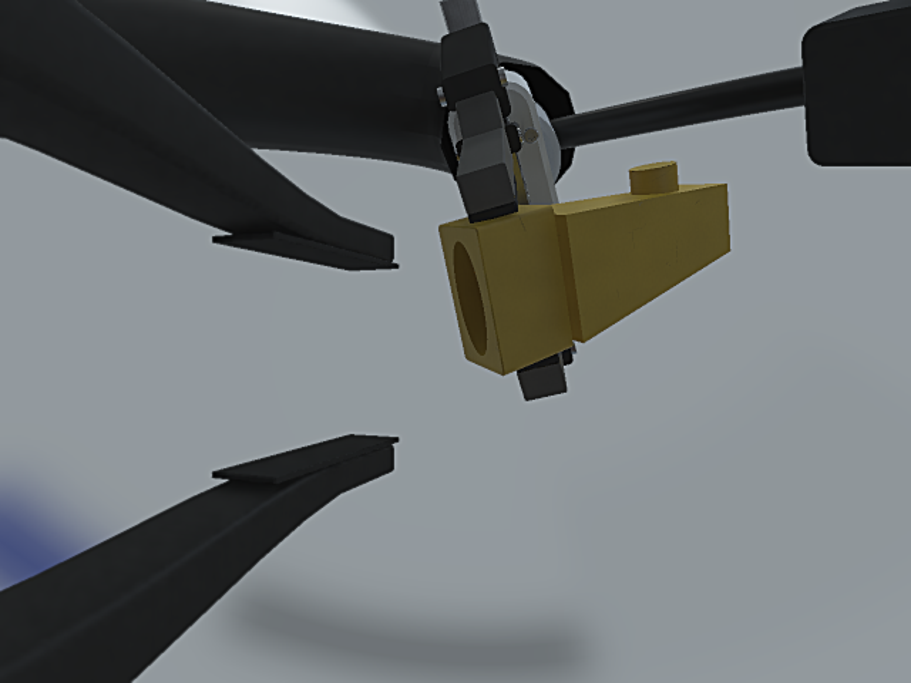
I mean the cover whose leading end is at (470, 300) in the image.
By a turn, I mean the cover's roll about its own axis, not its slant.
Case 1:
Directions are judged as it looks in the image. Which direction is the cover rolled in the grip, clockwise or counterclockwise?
Counterclockwise
